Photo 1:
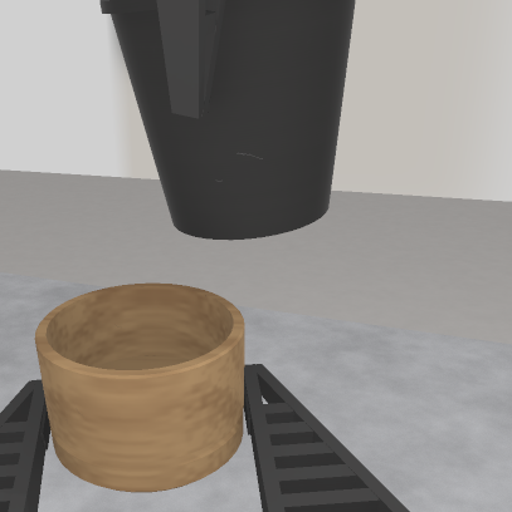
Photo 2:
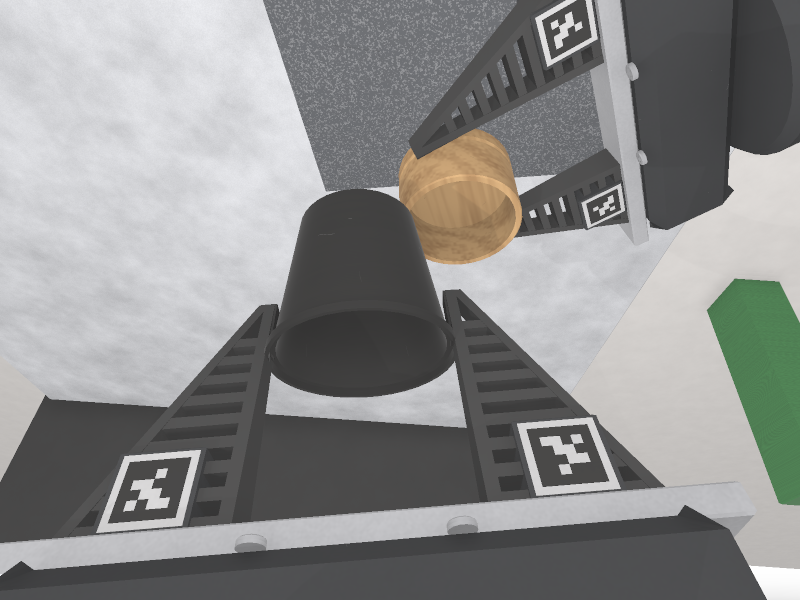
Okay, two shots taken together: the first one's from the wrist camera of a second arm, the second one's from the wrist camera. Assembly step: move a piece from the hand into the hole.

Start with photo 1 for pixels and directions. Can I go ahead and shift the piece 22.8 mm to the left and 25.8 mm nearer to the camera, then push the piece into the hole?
Not yet. Swing the piece's tail end 6° to the right, pivoting on its leading end. Then make that move, and push it straight in.
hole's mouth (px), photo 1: (140, 323)
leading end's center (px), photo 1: (249, 210)
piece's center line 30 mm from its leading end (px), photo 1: (237, 58)
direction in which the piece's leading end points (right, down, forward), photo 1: [0.13, 0.84, 0.53]
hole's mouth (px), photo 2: (460, 224)
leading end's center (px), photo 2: (357, 230)
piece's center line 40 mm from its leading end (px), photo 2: (362, 350)
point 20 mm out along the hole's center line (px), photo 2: (466, 269)
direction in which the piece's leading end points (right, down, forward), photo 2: [-0.07, -0.83, 0.55]
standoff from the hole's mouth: 13.4 mm
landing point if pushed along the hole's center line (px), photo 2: (359, 200)
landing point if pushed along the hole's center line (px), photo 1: (248, 269)
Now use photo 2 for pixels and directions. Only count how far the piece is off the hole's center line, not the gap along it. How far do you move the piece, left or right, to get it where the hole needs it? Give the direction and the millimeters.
32.1 mm right
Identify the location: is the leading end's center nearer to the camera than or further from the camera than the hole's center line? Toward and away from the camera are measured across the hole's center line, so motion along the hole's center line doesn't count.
nearer
